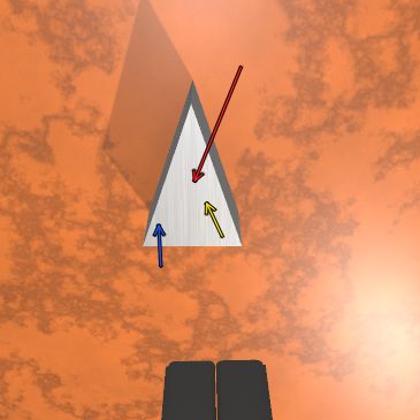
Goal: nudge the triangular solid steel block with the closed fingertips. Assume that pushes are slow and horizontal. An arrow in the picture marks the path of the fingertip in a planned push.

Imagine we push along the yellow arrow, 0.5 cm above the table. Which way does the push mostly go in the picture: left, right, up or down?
up

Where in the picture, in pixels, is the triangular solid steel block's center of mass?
(192, 186)

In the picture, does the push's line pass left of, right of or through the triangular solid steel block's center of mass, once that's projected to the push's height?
Through it

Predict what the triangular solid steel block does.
It slides along with almost no turn.
